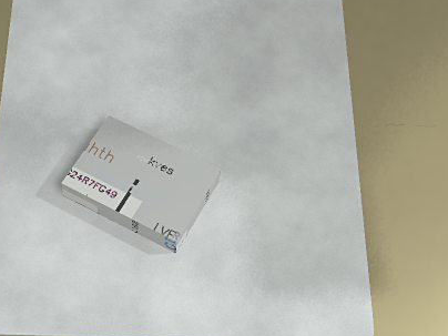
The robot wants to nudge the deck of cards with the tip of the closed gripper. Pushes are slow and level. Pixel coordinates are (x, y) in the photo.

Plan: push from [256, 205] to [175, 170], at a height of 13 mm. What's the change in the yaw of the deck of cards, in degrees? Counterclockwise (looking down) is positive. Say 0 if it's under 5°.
19

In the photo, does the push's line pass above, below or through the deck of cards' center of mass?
Above it

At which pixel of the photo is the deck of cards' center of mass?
[141, 182]

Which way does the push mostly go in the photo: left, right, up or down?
left
